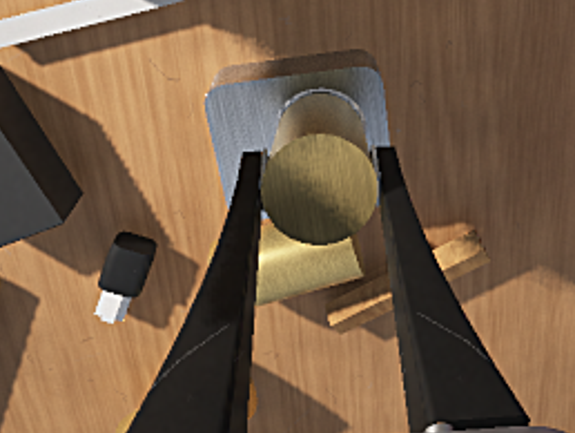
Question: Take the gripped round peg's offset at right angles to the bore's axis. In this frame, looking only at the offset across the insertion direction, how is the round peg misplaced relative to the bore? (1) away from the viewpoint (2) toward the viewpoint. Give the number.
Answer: 2

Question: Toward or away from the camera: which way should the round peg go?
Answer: Away from the camera

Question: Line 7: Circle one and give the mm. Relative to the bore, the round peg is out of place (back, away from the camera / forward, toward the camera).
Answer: Forward, toward the camera, 3.2 mm

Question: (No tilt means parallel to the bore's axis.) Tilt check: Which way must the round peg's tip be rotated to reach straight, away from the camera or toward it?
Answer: The tip must be rotated 11° toward the camera.

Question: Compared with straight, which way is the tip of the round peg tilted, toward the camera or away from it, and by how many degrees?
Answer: Away from the camera, 11°
